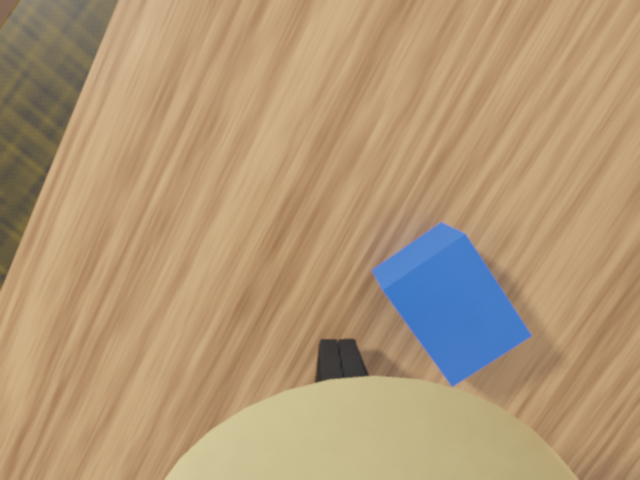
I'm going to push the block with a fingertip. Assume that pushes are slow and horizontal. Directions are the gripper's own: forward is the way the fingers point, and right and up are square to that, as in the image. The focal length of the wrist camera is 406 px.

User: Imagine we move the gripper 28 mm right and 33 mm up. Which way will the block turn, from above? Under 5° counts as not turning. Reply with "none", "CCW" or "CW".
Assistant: CW

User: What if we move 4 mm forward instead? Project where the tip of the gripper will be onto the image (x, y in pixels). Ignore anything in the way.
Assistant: (336, 362)
